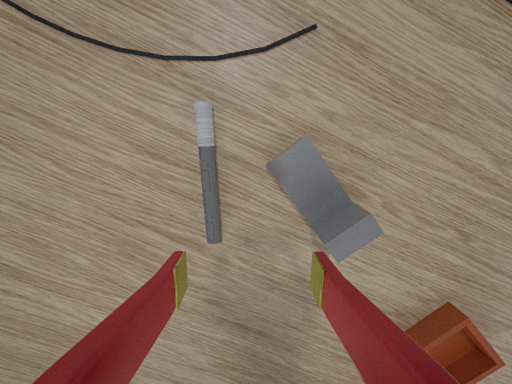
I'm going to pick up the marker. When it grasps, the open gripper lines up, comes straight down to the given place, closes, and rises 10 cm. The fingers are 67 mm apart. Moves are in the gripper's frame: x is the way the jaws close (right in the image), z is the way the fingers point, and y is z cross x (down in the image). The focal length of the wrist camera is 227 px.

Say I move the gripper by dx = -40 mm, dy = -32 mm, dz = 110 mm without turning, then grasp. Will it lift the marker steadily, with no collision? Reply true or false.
false
